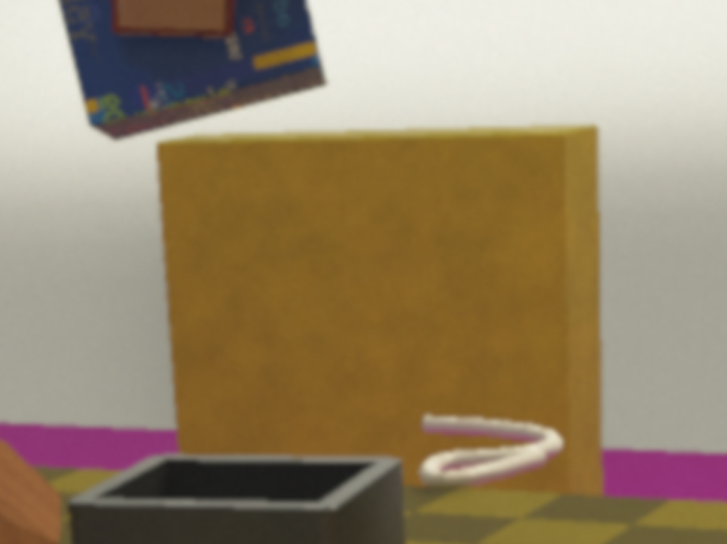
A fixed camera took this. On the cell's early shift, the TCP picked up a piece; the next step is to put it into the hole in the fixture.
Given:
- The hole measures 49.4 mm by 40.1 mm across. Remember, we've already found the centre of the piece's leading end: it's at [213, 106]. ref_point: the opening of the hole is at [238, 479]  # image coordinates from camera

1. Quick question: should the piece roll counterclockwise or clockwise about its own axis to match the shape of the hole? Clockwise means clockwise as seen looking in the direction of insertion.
clockwise
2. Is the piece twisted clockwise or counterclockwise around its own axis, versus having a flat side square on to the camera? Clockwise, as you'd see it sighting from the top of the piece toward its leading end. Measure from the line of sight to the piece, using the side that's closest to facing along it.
clockwise
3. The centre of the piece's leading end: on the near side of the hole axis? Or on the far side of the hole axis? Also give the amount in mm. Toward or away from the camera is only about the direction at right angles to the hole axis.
Can't tell exactly from this view: somewhere between 11.0 mm to the near side and 2.0 mm to the far side. I'd look again from closer, or from another side.
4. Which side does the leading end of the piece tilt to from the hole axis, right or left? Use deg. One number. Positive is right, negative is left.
10.3
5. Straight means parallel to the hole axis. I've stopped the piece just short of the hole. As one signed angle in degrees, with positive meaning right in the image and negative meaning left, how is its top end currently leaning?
-10.3°
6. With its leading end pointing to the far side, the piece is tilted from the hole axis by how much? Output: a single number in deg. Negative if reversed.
-8.8
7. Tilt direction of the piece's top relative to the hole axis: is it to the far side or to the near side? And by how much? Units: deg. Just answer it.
far side, 8.8°
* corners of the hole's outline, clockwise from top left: [92, 498], [165, 458], [378, 462], [318, 503]
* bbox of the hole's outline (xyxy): [92, 458, 378, 503]
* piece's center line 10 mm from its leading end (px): [200, 55]
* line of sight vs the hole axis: 78.4°
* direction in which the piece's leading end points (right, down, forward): [0.24, 0.95, 0.19]
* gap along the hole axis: 75.7 mm
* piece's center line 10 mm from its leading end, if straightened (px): [209, 54]
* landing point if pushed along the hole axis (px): [237, 479]
